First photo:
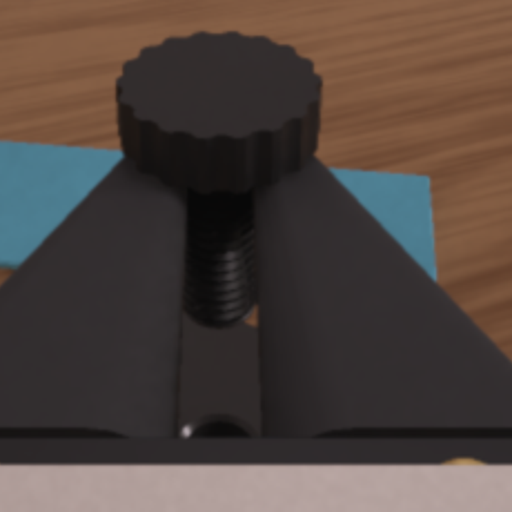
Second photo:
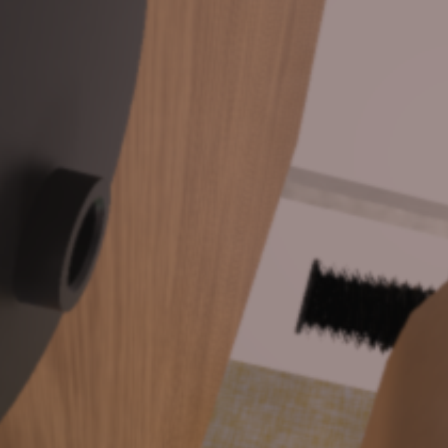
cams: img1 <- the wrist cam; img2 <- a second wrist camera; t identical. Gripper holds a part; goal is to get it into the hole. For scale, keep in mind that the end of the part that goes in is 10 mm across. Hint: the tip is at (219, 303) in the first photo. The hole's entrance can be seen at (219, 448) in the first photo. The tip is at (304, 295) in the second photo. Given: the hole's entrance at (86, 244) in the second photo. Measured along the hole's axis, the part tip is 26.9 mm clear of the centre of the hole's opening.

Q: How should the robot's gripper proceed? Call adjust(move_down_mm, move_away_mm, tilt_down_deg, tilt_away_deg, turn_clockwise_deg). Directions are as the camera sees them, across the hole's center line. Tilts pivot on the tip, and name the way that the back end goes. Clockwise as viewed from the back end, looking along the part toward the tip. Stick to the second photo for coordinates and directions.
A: adjust(0.0, 0.0, 0, 0, 0)
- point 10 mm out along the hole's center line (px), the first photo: (219, 397)
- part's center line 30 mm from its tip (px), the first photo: (219, 109)
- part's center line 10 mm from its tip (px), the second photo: (382, 314)
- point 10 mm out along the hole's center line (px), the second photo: (168, 264)
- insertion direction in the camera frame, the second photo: [-0.96, -0.25, -0.12]
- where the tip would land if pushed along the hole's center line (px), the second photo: (86, 244)
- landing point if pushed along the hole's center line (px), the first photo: (219, 447)
